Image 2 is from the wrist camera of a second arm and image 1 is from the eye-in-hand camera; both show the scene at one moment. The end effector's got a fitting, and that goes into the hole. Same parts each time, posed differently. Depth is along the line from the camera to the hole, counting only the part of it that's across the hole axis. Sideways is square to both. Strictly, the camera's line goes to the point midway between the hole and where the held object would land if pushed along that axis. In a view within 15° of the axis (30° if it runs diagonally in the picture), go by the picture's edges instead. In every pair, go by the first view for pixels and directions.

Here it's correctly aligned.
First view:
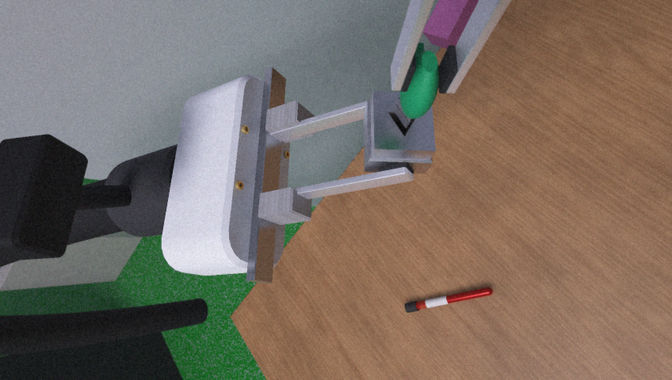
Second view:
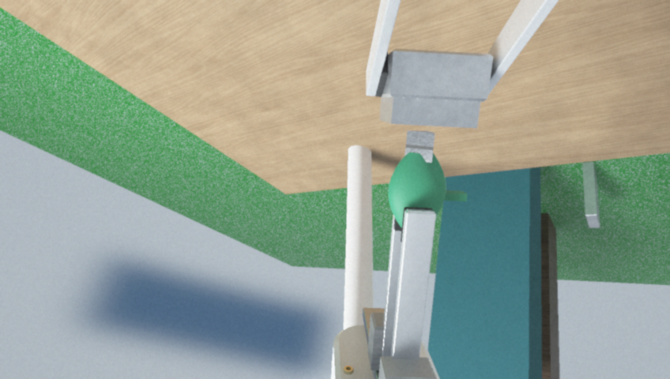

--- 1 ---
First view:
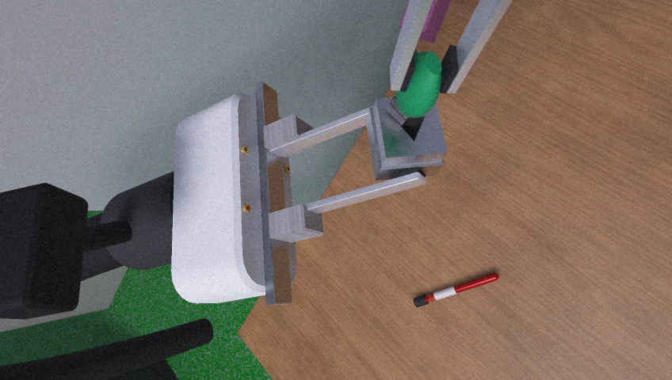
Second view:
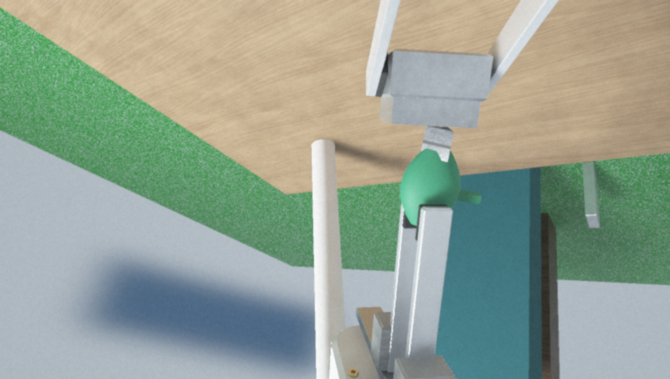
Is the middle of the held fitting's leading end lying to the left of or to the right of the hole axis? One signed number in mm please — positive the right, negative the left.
-7
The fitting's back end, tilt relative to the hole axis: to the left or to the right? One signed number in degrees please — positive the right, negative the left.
7
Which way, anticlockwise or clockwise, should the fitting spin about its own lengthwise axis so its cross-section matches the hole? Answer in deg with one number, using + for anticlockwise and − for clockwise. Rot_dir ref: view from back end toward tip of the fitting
-6
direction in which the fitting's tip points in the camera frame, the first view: [-0.17, 0.28, 0.94]

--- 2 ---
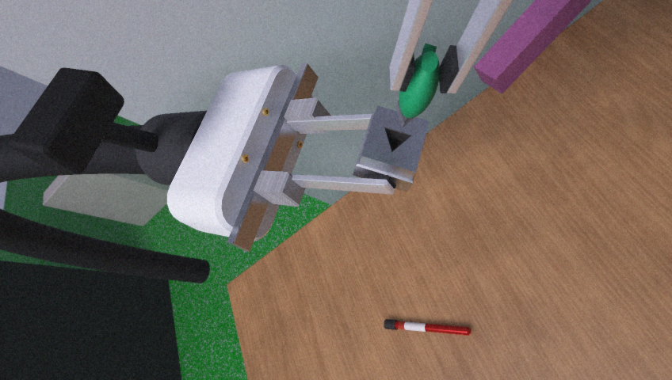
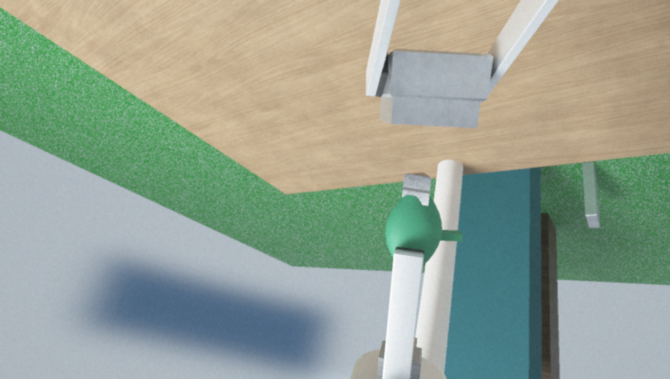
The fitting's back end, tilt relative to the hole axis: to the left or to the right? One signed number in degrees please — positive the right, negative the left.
0
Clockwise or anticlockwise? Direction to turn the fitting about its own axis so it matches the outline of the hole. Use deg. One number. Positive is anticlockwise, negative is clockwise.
0
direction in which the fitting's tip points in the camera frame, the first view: [-0.06, 0.33, 0.94]

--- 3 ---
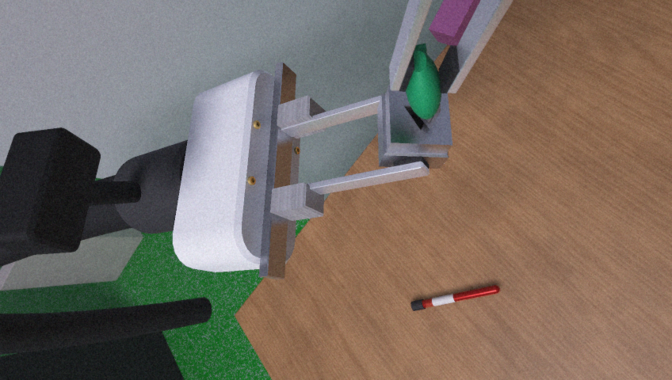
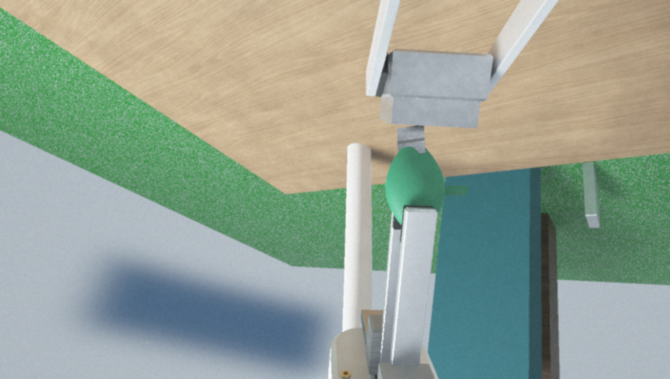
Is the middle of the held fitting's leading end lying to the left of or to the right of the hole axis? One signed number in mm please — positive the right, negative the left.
5
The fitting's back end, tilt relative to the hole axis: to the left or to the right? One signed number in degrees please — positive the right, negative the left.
-21
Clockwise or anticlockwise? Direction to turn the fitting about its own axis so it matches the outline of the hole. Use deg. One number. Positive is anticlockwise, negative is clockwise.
0
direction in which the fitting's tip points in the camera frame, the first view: [0.32, 0.37, 0.87]

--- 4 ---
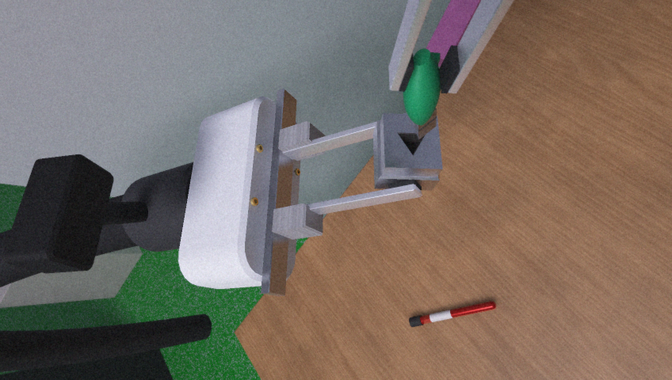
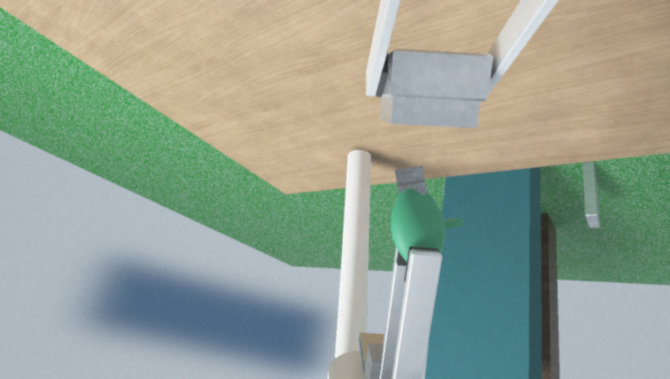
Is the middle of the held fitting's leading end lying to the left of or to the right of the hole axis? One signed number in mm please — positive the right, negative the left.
2
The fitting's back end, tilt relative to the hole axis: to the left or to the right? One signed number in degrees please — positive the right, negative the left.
-18
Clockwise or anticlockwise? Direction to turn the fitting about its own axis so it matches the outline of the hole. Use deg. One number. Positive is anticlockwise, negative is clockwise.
20
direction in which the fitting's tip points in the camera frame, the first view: [0.19, 0.55, 0.81]

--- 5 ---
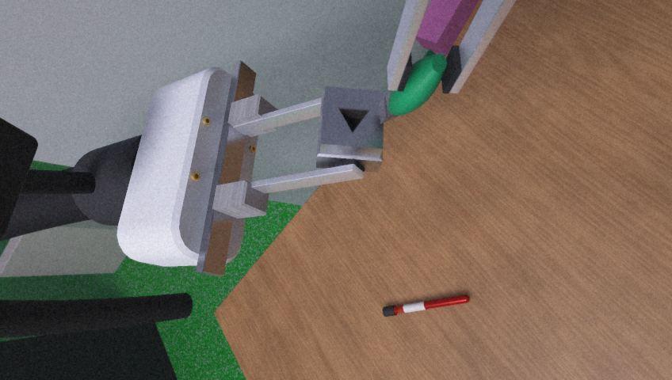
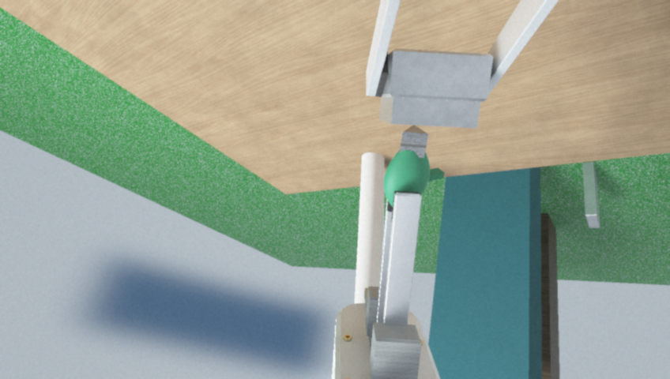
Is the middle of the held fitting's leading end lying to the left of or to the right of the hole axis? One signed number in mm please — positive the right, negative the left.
14
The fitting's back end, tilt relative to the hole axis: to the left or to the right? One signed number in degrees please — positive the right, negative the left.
19
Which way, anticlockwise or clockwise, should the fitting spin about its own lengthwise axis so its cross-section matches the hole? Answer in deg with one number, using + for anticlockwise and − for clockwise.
24
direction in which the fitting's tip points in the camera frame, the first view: [-0.39, 0.31, 0.87]
